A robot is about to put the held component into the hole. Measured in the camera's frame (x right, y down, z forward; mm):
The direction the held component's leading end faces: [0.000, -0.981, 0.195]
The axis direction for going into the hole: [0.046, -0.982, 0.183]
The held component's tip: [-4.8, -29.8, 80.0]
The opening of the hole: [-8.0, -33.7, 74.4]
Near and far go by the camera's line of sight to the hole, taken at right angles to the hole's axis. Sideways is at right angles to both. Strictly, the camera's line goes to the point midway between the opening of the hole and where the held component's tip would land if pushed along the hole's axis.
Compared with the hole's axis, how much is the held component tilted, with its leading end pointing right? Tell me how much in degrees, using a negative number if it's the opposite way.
-2.5

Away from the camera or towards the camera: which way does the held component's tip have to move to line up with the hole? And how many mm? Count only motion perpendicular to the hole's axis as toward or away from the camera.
5.9 mm towards

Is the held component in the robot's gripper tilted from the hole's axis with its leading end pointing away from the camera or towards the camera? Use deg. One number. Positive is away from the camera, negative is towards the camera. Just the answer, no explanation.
1.0

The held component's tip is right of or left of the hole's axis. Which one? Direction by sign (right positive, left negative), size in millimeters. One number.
4.0
